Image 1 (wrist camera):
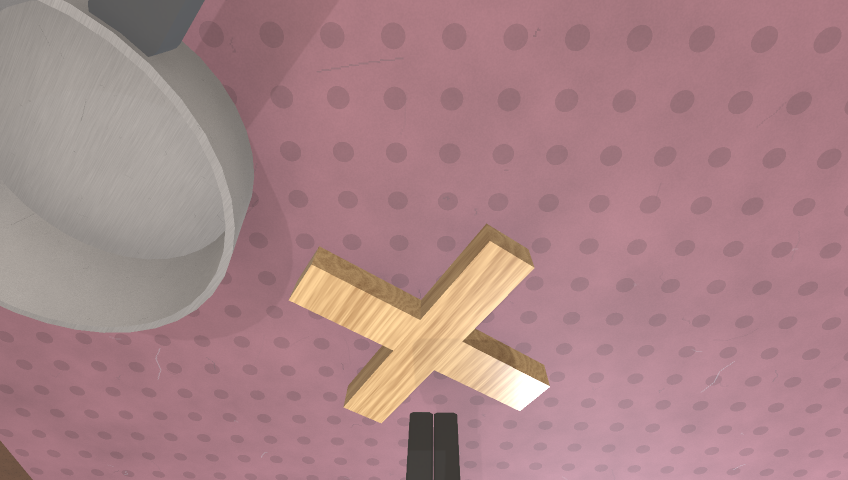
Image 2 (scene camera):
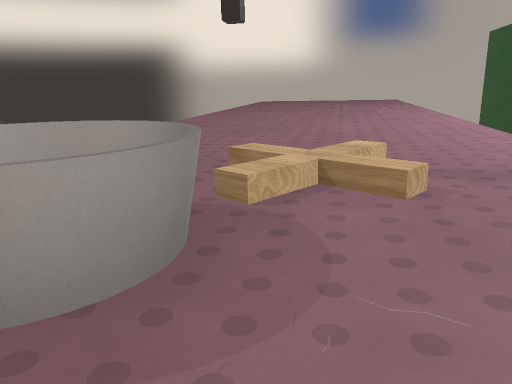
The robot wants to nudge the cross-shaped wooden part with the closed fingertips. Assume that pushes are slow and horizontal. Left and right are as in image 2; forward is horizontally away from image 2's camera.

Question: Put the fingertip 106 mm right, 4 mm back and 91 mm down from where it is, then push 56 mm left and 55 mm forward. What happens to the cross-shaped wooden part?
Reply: It slides, and turns counterclockwise by about 45° (seen from above).
